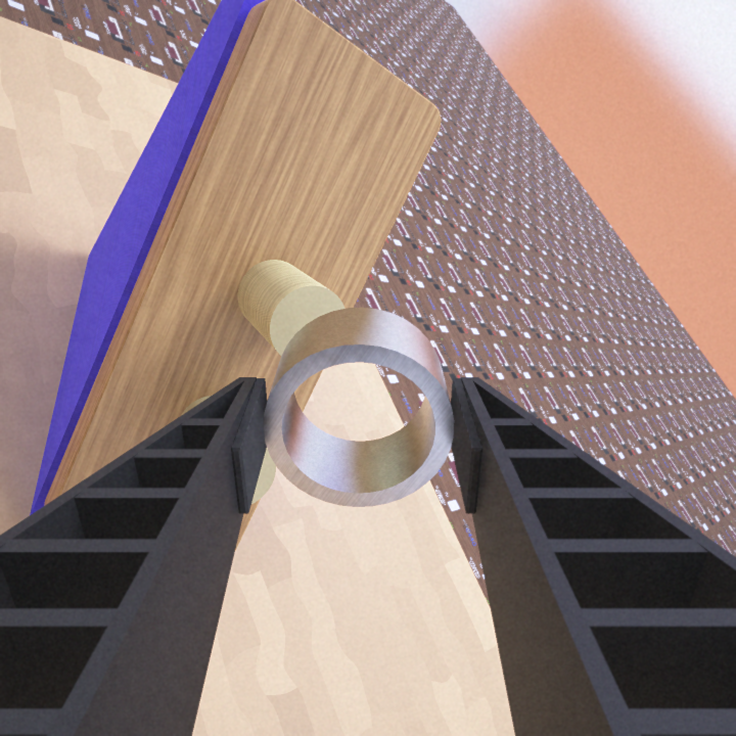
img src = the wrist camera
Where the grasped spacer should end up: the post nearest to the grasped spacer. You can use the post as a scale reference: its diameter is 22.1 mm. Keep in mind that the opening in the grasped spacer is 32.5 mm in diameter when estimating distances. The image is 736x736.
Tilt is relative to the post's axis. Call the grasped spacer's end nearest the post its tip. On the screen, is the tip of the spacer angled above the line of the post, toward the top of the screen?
Yes
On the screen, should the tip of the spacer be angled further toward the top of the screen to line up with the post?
No
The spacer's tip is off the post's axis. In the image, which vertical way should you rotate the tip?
Down
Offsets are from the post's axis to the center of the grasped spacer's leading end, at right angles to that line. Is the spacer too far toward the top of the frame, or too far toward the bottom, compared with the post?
Too far toward the bottom
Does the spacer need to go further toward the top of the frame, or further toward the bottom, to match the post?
Further toward the top
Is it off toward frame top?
No
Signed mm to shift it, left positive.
3.6 mm
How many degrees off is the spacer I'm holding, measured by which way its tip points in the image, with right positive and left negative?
26°
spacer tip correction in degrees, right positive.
-26
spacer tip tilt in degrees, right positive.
26
